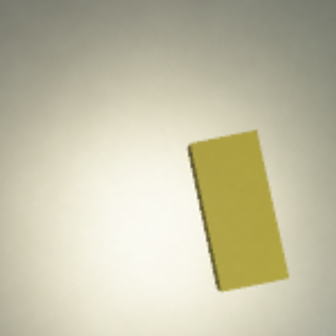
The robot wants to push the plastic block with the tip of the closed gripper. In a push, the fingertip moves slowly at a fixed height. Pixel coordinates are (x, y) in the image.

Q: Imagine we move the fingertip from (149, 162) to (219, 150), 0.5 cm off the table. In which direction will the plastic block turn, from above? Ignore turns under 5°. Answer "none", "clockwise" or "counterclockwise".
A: clockwise
